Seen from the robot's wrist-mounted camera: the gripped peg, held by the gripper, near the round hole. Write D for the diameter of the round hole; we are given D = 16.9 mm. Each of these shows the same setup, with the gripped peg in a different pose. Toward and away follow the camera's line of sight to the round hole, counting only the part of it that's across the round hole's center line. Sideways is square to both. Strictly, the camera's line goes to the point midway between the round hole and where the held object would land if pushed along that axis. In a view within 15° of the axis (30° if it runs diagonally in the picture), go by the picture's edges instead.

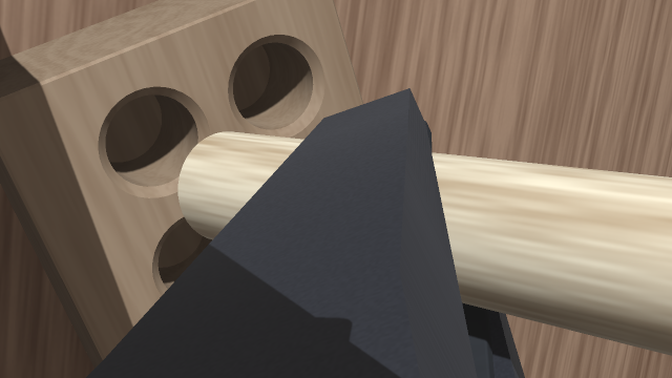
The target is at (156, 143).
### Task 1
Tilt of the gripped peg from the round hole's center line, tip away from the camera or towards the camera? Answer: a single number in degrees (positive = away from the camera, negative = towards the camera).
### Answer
-5

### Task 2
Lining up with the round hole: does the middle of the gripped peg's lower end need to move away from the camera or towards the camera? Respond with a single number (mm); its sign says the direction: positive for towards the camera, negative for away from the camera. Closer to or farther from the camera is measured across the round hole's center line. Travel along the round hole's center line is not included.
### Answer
0.0

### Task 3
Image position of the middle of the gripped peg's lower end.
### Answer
(226, 186)

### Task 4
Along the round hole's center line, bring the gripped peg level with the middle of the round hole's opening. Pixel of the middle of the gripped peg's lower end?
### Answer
(156, 143)

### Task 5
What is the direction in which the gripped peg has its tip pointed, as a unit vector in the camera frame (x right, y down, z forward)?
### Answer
[-0.72, -0.10, 0.68]

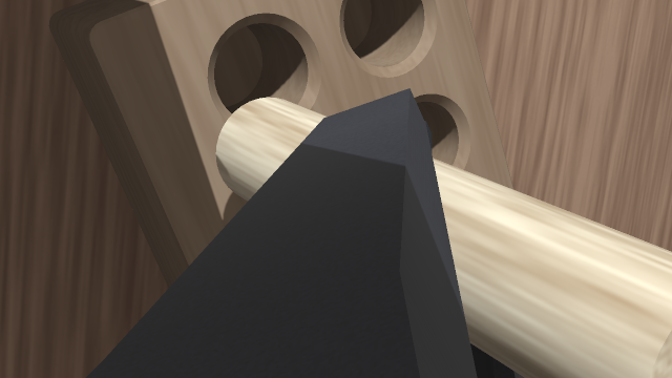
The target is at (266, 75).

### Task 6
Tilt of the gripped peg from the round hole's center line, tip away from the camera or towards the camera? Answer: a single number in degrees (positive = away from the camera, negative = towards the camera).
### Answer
-2

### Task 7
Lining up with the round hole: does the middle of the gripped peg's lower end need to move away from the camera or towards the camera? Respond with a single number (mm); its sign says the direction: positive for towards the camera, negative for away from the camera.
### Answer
-0.8

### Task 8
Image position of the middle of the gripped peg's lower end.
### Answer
(266, 149)

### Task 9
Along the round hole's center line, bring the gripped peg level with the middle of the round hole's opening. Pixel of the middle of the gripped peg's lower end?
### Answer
(240, 138)

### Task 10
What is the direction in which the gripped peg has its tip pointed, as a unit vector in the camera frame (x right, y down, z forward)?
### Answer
[-0.57, -0.25, 0.78]

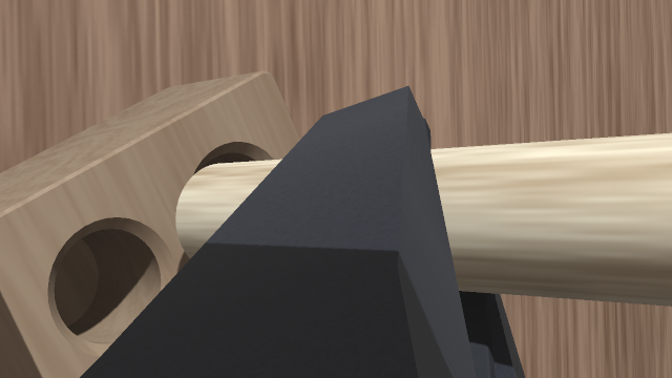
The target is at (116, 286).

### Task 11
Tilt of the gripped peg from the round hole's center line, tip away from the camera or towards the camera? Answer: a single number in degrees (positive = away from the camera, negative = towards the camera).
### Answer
0

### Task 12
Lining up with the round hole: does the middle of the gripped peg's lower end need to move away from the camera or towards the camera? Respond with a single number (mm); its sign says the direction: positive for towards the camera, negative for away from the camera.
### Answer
12.0

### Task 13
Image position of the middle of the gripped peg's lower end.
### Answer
(224, 218)

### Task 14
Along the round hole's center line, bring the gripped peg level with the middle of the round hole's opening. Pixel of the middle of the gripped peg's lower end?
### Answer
(192, 218)

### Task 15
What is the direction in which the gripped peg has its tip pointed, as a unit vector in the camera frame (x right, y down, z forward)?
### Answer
[-0.74, 0.02, 0.67]

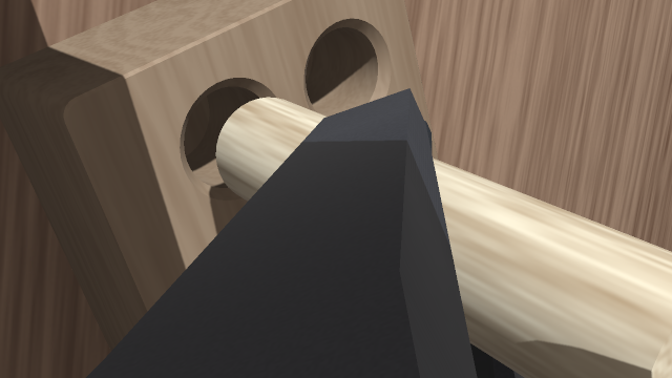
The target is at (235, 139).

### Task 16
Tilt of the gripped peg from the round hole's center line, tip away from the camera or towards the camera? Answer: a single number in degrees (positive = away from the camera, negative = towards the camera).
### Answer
10

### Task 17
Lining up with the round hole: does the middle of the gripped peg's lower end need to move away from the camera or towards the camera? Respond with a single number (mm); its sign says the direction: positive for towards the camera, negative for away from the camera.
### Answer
0.1

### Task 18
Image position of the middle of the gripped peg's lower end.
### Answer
(266, 149)

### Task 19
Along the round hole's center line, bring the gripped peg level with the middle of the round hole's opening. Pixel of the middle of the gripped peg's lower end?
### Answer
(236, 139)

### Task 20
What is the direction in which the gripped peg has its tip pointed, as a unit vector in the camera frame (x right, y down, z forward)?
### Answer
[-0.57, -0.25, 0.78]

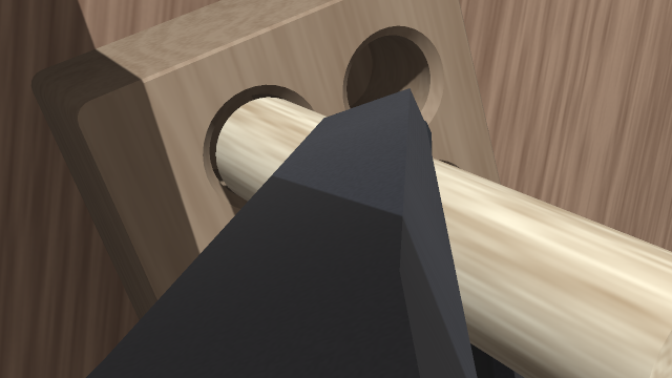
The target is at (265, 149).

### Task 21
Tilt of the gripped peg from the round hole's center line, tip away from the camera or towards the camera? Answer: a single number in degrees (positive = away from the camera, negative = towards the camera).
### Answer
0

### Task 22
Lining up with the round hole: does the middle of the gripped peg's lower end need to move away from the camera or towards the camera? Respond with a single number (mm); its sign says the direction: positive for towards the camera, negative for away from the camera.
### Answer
0.0

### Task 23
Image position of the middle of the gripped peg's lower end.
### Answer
(266, 149)

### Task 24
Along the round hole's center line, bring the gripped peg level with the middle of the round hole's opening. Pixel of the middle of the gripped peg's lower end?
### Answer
(265, 149)

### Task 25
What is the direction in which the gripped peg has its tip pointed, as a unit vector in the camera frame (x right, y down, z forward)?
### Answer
[-0.57, -0.25, 0.78]

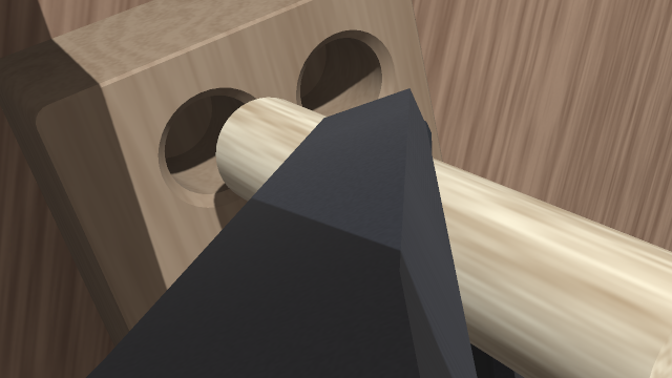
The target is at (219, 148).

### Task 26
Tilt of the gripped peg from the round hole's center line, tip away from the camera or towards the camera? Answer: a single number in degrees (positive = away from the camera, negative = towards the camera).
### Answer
5

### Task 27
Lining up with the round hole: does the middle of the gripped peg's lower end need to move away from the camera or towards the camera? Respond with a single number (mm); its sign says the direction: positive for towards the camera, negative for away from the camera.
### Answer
1.6

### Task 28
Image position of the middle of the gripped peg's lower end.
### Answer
(266, 149)

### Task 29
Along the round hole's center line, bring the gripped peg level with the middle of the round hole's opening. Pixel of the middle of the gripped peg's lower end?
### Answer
(240, 133)

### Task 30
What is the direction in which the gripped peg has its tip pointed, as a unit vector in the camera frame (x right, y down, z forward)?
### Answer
[-0.57, -0.25, 0.78]
